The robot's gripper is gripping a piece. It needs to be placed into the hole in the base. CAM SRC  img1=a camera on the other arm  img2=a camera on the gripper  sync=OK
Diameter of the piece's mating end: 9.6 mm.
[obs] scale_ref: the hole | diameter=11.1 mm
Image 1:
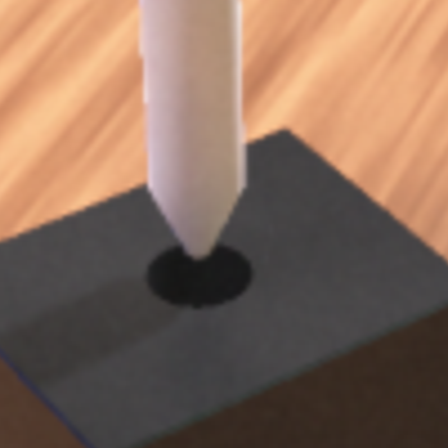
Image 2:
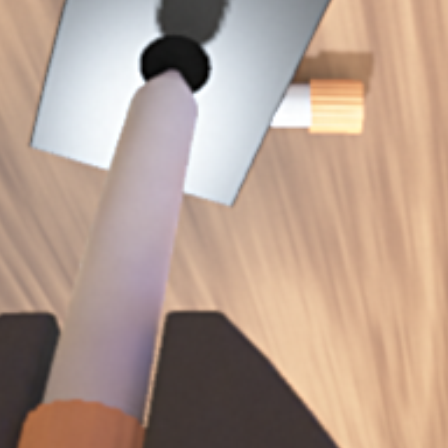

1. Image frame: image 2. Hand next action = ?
It's lined up and straight, so push it straight in.
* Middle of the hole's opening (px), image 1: [199, 274]
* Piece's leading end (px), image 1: [198, 250]
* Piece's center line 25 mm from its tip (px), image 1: [191, 48]
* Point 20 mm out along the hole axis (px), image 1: [193, 116]
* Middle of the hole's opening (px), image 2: [174, 66]
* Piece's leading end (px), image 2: [172, 77]
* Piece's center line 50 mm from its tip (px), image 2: [109, 336]
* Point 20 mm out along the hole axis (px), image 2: [155, 143]
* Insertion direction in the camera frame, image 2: [-0.01, -0.74, 0.67]
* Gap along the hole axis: 3 mm
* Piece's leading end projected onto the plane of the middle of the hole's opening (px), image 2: [175, 67]
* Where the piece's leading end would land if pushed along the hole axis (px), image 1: [199, 274]
